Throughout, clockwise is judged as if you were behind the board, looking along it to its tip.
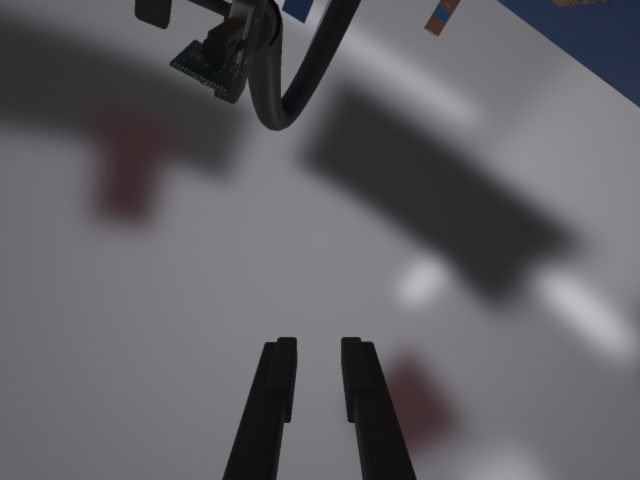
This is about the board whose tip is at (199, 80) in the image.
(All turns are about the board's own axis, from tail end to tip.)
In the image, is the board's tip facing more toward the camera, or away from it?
toward
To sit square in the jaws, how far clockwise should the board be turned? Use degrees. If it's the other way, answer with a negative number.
6.8
